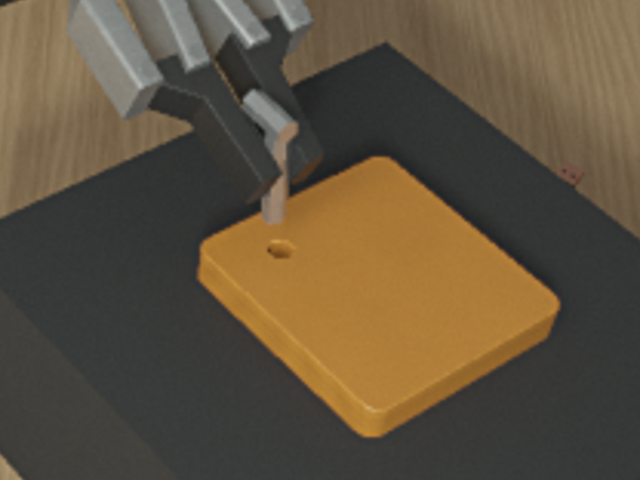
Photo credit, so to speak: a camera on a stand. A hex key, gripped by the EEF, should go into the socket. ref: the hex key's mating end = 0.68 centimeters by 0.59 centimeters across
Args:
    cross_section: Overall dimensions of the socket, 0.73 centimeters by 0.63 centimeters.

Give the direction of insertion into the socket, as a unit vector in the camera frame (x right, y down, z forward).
[-0.05, 0.61, 0.79]

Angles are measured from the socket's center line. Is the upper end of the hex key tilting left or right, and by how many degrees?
Left, 4 degrees

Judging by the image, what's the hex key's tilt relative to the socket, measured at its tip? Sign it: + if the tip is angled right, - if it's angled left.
4°

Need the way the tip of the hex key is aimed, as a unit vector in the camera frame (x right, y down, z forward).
[0.03, 0.57, 0.82]

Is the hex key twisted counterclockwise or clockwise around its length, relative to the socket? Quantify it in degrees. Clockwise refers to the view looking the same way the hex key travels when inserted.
Hard to tell from this view: somewhere between 8° clockwise and 34° counterclockwise. I'd look again from closer, or from another side.

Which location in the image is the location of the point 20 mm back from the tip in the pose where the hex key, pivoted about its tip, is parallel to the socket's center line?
[282, 159]

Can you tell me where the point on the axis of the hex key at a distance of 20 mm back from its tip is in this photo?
[276, 162]

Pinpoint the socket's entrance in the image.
[281, 249]

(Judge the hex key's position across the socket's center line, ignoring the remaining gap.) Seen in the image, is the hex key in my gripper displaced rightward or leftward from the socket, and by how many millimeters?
Leftward, 4 mm

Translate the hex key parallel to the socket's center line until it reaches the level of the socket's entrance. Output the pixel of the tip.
[269, 238]

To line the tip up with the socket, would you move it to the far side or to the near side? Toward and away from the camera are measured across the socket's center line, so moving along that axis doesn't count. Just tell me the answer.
near side

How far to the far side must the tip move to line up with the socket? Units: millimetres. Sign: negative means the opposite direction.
-3

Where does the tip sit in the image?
[273, 216]

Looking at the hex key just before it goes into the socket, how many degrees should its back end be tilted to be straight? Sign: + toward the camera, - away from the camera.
-4°

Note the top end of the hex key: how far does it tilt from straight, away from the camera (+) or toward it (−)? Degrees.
-4°
